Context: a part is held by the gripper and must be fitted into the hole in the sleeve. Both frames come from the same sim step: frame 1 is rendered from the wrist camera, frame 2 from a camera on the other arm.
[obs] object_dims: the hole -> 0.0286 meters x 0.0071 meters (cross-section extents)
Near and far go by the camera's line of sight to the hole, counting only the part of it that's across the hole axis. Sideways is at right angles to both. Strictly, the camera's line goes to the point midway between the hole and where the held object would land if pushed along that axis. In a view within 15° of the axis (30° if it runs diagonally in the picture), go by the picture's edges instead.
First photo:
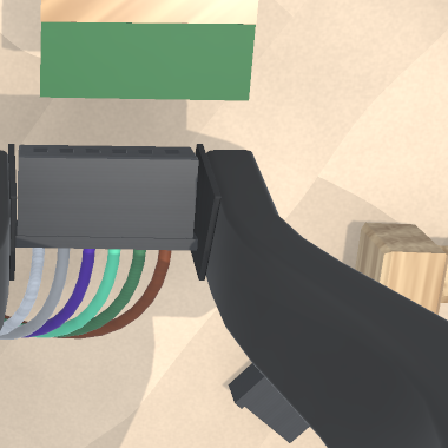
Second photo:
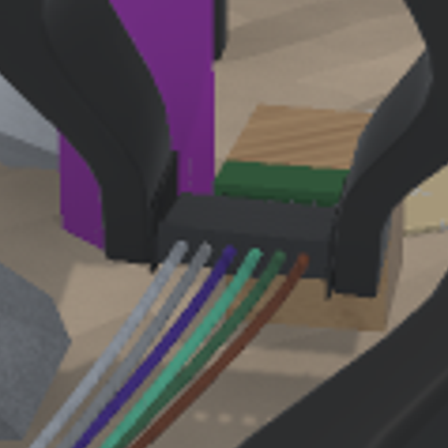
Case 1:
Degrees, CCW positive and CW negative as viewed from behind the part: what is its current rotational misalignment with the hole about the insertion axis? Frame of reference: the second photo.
-2°
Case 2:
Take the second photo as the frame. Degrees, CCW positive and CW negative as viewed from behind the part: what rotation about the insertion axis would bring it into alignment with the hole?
2°
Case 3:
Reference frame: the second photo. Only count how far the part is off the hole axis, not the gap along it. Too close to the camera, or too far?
Too close.
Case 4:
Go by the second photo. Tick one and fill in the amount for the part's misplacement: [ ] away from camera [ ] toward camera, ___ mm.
Toward camera, 1 mm
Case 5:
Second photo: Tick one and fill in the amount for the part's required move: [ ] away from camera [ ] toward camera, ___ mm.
Away from camera, 1 mm
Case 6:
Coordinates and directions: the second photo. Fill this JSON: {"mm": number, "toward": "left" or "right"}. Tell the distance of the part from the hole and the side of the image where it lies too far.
{"mm": 6, "toward": "left"}
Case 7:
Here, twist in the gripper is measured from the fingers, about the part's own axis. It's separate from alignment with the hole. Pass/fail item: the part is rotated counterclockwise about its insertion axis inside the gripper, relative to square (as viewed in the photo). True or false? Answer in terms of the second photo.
True
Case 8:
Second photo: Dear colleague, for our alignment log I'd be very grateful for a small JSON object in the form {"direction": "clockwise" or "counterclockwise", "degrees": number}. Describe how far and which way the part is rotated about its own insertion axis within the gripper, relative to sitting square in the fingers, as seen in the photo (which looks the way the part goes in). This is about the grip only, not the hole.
{"direction": "counterclockwise", "degrees": 3}
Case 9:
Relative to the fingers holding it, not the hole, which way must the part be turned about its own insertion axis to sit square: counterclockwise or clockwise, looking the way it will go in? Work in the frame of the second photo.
Clockwise
